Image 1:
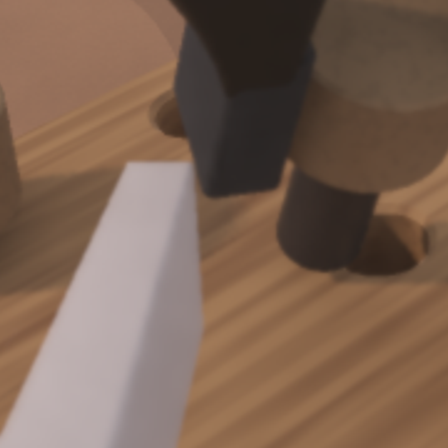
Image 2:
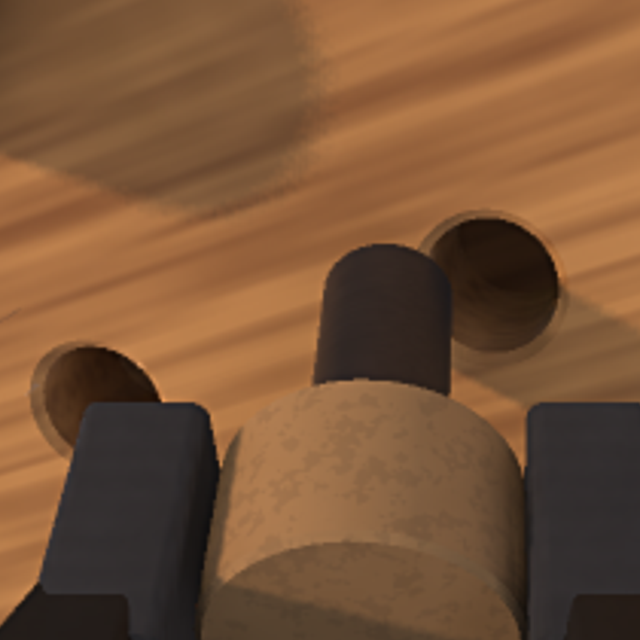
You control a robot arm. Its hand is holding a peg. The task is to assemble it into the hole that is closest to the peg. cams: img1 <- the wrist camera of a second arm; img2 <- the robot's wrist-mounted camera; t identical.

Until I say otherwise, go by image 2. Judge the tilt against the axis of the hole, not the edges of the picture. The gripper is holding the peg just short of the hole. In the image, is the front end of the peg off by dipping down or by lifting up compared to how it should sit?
up
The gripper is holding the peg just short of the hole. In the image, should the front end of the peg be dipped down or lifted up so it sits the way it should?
down
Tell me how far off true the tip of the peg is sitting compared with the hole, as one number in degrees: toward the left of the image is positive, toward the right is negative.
9°
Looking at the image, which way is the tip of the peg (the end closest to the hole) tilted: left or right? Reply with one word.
left
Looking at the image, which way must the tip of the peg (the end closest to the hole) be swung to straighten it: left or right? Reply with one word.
right
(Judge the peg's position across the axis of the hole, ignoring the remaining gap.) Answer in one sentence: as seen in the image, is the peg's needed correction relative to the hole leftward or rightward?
Its needed correction is rightward.
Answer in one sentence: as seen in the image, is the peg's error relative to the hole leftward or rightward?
Its error is leftward.
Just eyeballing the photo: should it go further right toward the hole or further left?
It should go further right.
